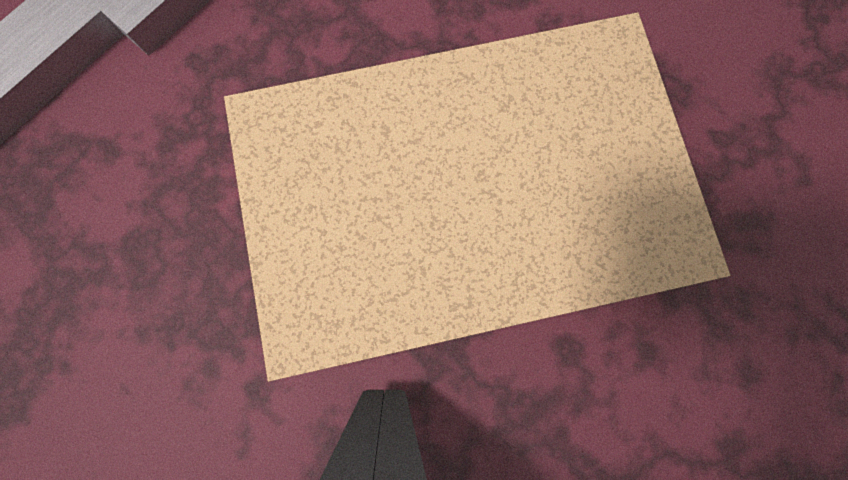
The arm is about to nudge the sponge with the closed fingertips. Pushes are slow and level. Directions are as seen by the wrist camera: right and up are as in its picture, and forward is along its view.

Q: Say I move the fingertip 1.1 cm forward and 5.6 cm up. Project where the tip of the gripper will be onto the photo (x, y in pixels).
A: (387, 176)

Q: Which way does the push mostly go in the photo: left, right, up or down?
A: up

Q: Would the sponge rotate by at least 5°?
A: Yes

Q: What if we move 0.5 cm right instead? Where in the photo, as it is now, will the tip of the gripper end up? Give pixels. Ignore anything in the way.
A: (405, 394)

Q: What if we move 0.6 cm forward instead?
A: (386, 387)
